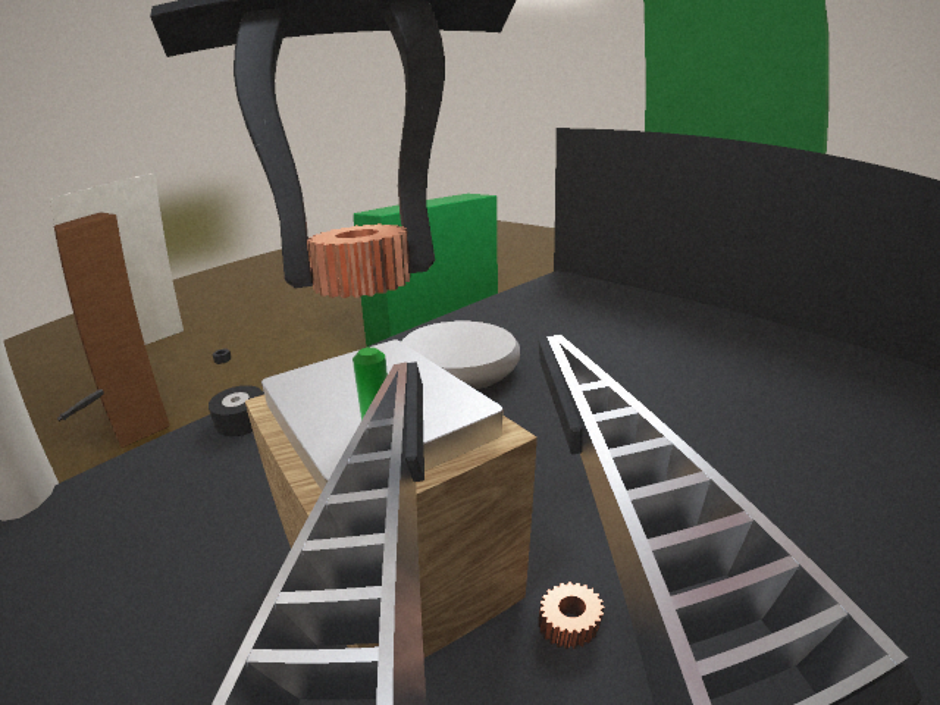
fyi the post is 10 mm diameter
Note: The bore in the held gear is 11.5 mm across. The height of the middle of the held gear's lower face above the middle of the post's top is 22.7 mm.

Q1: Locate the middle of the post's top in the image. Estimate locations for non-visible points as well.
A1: [368, 351]
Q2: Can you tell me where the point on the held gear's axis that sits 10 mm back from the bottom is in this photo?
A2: [358, 246]
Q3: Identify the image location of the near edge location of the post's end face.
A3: [368, 355]
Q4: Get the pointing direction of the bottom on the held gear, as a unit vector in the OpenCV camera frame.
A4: [0.03, 0.91, 0.42]
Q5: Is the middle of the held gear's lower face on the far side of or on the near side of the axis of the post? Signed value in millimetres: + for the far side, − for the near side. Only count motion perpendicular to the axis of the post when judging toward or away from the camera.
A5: -5.5
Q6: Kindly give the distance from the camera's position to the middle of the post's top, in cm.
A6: 14.6 cm
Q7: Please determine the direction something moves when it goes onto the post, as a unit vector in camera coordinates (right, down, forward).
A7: [0.02, 0.91, 0.42]
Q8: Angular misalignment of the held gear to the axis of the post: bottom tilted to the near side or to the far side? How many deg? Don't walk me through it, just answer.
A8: 0°
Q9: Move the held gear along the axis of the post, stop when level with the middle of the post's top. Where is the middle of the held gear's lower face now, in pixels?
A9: [370, 359]
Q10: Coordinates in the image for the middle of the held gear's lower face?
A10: [361, 282]
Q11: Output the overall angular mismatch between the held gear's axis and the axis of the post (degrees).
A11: 1°
